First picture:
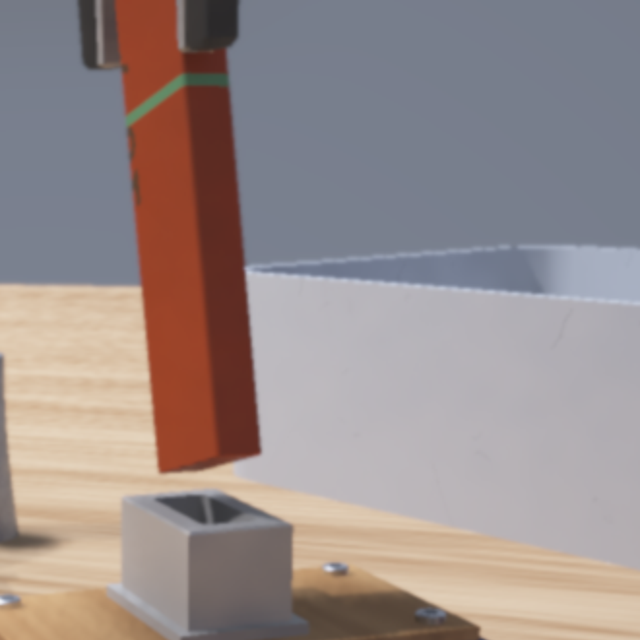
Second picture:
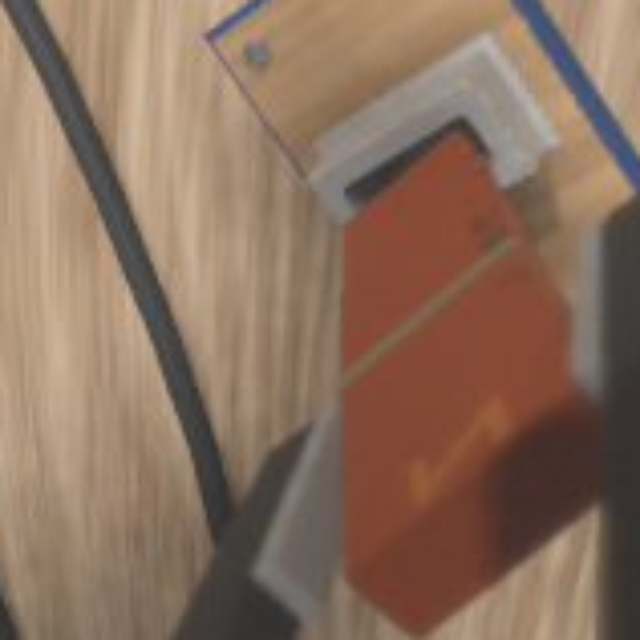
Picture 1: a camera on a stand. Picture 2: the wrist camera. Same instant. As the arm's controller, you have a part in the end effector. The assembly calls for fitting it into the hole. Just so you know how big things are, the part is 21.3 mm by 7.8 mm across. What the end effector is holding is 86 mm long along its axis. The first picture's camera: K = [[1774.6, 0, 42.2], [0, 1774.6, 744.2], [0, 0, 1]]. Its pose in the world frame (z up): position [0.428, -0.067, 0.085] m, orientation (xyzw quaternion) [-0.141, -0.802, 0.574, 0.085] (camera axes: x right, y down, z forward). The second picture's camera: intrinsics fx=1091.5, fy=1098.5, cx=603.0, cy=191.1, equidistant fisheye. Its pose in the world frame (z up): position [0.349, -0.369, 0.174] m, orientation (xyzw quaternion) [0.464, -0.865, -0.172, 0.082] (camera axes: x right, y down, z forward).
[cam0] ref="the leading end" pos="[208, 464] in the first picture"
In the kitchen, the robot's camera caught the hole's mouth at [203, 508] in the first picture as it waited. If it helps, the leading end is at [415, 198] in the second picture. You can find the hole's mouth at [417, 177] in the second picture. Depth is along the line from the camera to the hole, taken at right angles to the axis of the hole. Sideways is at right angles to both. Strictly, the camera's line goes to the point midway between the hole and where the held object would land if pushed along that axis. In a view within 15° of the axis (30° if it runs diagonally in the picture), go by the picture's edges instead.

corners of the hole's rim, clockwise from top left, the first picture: [150, 498], [203, 493], [259, 520], [203, 525]
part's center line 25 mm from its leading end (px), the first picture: [193, 299]
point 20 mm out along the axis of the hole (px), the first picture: [204, 376]
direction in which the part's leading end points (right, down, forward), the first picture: [0.10, 0.99, 0.06]
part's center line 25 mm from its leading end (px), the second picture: [428, 250]
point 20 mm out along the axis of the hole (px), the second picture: [390, 234]
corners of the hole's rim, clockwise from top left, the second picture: [339, 189], [464, 112], [499, 164], [374, 238]
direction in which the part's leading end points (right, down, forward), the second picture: [-0.22, -0.23, 0.95]
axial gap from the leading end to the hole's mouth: 6.6 mm
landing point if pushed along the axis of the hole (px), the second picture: [424, 181]
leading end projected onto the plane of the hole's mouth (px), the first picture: [208, 507]
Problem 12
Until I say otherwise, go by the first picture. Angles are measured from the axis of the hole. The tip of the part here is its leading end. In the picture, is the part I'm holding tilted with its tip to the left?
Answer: No
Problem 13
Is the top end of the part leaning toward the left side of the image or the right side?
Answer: Left side
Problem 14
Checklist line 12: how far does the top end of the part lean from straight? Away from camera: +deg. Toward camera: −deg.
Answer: 15°
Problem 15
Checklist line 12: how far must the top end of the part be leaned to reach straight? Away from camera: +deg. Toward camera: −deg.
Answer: -15°
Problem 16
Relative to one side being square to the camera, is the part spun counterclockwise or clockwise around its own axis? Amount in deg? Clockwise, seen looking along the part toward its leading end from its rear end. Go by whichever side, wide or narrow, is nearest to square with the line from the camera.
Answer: 27 degrees counterclockwise
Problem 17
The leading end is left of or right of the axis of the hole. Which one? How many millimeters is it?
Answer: 0.7 mm right
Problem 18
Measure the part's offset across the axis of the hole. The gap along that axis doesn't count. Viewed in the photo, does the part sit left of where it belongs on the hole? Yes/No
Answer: No
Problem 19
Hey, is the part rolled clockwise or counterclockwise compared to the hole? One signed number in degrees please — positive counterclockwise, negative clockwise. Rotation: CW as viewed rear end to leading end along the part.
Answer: 5
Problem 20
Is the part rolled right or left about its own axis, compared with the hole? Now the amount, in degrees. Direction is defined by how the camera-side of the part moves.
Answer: 5 degrees right
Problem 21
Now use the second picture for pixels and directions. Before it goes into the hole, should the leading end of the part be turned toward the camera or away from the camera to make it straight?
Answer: toward
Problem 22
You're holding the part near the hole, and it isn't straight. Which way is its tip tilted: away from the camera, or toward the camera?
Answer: away
